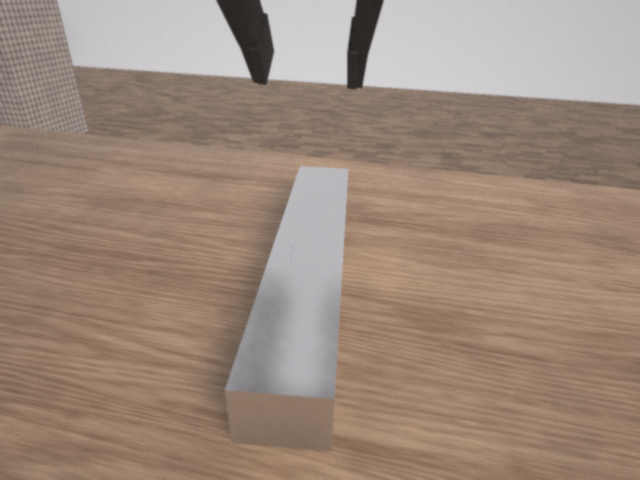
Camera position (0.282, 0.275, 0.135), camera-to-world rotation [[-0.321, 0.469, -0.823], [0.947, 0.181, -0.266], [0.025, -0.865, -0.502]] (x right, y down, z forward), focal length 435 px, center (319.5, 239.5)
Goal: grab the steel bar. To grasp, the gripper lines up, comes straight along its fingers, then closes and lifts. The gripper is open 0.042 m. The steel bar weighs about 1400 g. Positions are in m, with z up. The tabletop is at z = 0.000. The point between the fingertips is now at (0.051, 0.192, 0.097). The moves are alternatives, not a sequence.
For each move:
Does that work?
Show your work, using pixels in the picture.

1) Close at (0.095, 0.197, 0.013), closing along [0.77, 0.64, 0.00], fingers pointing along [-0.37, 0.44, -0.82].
Open fingertips: (276, 229) and (299, 267)
Their height above the table: 0.013 m
Way in: a finger hits the steel bar at (268, 260).
Answer: No.

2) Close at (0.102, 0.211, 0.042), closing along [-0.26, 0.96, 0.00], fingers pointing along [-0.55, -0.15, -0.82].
Open fingertips: (265, 205) and (351, 210)
Their height above the table: 0.042 m
Way in: clear.
Between the pads: nothing. They close 0.012 m short of it.
Answer: No.
